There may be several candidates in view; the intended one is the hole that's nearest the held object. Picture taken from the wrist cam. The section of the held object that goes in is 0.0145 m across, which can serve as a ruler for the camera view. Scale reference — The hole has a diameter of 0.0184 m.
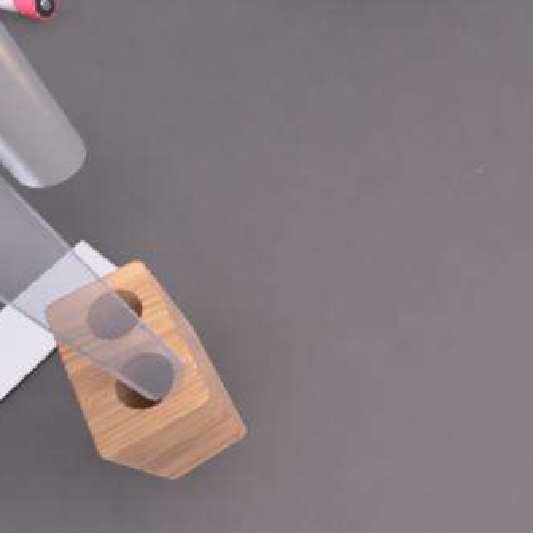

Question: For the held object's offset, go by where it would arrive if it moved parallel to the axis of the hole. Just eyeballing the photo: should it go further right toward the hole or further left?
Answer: It should go further left.
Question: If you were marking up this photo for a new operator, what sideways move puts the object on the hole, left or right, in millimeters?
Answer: Left, 7.6 mm
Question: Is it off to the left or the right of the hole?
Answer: right
